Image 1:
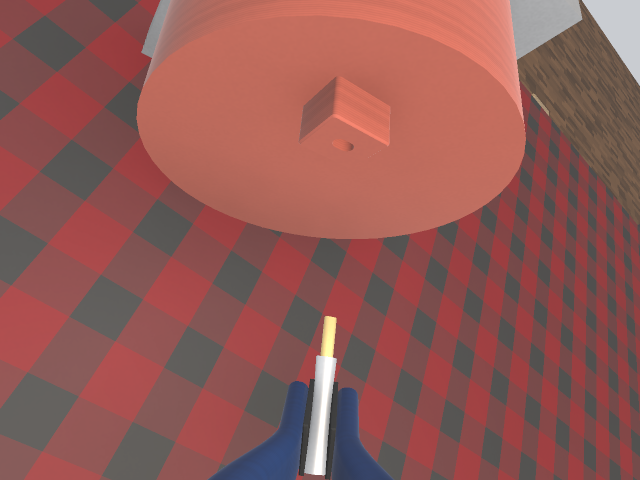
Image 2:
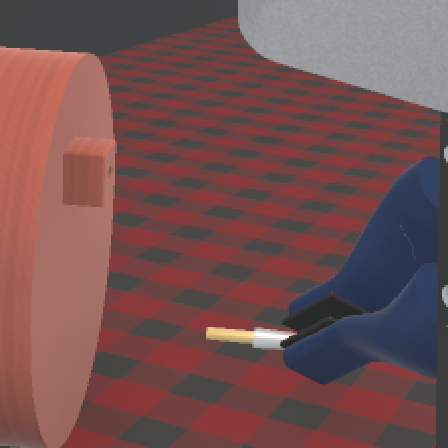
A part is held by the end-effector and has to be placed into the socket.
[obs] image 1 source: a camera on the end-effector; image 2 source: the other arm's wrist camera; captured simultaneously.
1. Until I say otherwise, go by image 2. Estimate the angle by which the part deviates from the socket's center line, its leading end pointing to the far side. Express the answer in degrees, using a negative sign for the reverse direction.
1
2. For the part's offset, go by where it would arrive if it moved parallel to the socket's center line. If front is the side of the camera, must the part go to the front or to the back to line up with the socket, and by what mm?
To the front, 49.6 mm.
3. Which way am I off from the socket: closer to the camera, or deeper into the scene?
Deeper into the scene.
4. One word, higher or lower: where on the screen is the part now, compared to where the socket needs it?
lower
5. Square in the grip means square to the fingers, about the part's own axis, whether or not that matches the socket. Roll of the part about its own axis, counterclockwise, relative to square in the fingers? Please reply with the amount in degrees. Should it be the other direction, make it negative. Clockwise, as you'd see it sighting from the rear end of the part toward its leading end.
-20
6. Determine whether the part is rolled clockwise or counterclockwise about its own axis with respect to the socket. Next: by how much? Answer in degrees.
counterclockwise, 16 deg
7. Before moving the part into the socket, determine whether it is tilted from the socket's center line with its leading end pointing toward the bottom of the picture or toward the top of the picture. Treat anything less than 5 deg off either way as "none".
none
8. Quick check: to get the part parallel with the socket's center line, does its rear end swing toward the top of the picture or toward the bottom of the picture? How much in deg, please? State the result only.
up, 1 deg
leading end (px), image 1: (330, 317)
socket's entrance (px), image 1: (343, 145)
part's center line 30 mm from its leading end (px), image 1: (318, 432)
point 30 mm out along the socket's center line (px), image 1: (328, 318)
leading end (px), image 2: (206, 332)
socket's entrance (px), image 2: (109, 173)
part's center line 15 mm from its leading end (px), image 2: (270, 339)
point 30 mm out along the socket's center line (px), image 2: (260, 184)
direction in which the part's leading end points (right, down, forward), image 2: [-0.99, -0.08, 0.09]
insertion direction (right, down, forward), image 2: [-0.99, -0.07, 0.07]
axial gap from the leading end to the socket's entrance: 18.0 mm
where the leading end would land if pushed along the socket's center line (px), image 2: (131, 326)
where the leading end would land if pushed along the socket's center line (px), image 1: (335, 258)
